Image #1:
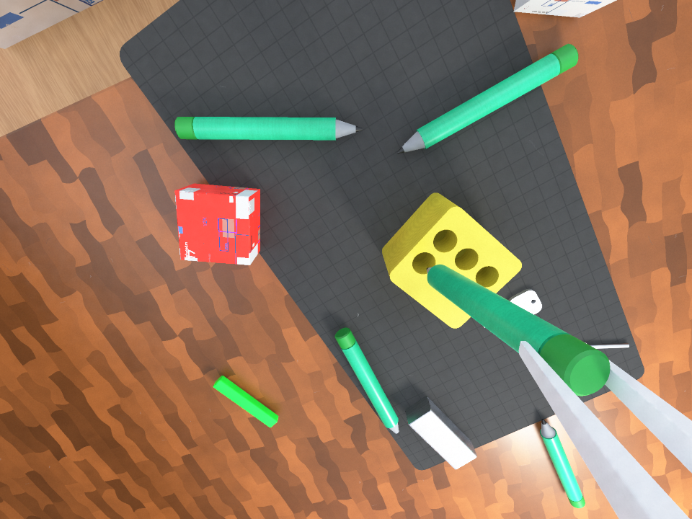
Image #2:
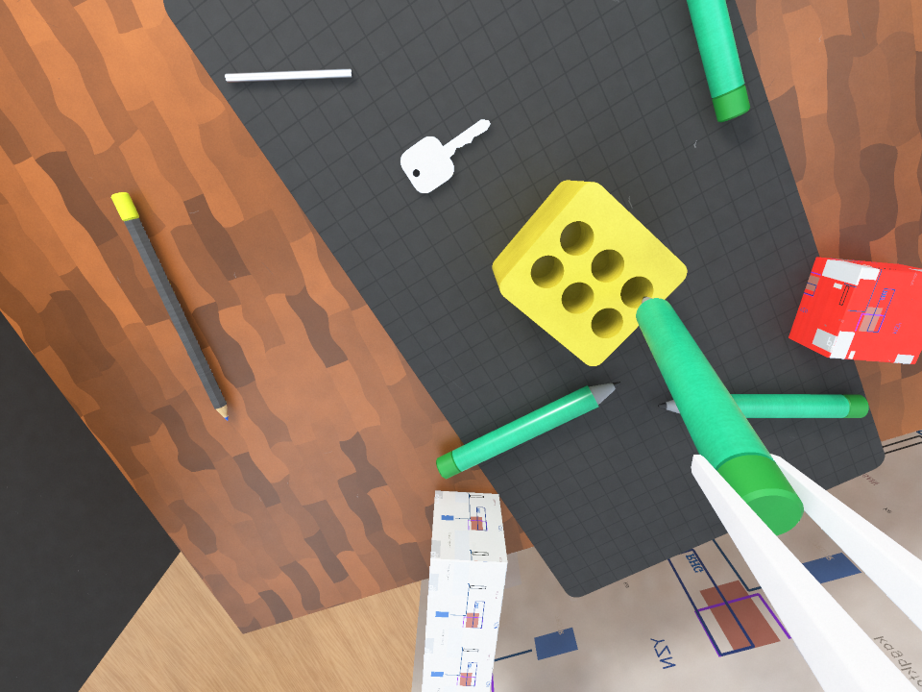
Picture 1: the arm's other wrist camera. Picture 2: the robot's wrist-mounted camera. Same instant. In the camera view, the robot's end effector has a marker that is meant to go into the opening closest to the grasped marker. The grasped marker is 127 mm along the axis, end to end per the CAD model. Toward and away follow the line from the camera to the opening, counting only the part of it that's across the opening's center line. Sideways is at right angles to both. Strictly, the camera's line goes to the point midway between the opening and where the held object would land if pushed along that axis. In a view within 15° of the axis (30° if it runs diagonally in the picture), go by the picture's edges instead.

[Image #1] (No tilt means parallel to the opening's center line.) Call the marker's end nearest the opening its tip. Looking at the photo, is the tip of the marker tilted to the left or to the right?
To the left.
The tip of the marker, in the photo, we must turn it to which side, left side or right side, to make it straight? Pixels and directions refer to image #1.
right
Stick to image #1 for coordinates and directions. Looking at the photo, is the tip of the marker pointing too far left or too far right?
It's pointing too far left.
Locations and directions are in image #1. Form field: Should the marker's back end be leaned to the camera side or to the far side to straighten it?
The back end should be leaned 2° to the far side.
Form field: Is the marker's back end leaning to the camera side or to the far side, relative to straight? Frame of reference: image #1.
The back end leans 2° to the camera side.
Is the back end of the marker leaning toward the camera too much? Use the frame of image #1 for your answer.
Yes
